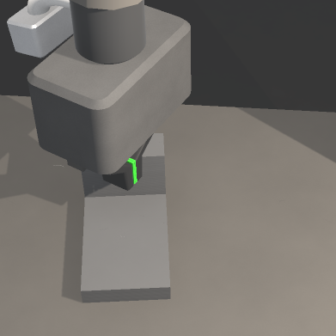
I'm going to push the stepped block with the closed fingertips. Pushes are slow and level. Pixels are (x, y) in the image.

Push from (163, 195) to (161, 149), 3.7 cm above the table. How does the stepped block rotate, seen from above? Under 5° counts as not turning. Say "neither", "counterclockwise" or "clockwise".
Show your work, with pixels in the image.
In the image, it goes mostly up.
The center of mass is at (125, 206). Projected to the push's height, it's at (123, 187).
The push's line passes right of the center of mass.
Pushing up, right of the center of mass, turns it counterclockwise.
Answer: counterclockwise
